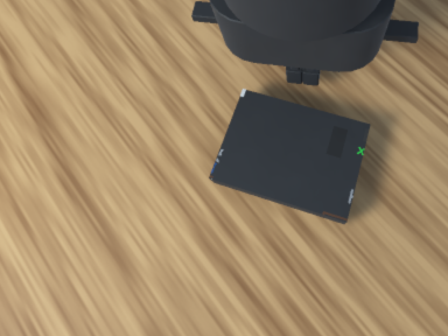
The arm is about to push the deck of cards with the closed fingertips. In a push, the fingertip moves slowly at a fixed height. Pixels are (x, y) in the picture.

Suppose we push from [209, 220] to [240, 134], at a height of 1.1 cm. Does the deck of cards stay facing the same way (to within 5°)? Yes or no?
No
